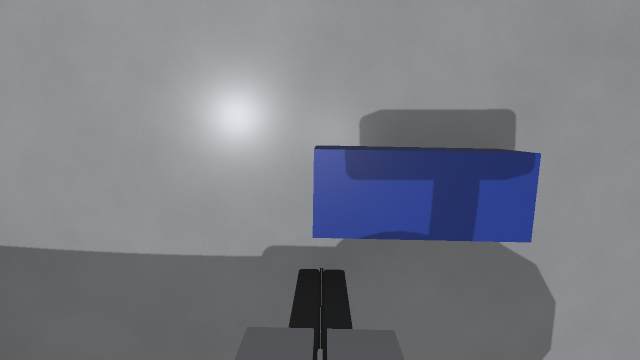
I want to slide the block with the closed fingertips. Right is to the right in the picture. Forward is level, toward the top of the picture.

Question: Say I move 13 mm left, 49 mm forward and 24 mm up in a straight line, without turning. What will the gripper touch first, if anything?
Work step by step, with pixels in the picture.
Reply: Path of the gripper's tip: (321, 287) to (280, 180)
Height above the table: 12 mm to 36 mm
After 22 mm, a finger hits the block at (329, 232).
Answer: The block
